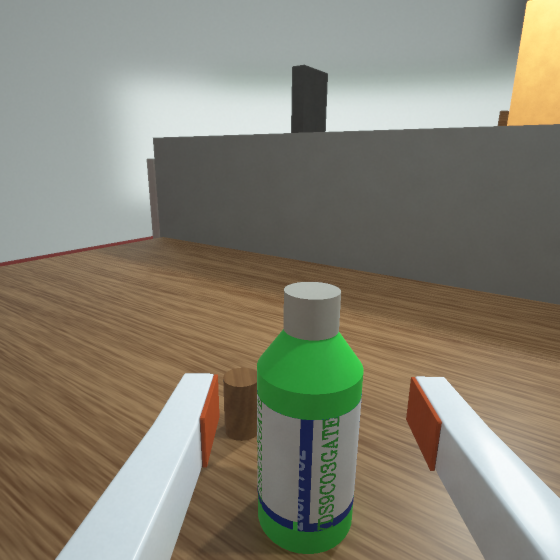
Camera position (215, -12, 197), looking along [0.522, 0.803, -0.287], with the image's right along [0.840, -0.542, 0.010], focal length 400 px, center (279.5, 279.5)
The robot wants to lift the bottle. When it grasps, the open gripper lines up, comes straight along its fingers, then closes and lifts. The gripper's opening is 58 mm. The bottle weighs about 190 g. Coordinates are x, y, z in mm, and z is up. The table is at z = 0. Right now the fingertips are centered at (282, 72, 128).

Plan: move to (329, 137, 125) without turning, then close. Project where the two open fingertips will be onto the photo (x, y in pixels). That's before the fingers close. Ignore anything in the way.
(251, 310) and (367, 311)

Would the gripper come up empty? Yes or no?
No

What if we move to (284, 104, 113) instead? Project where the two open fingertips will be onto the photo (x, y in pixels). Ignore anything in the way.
(190, 388) and (341, 390)

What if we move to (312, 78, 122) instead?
(288, 376) and (448, 378)

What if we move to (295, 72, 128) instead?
(255, 383) and (435, 386)
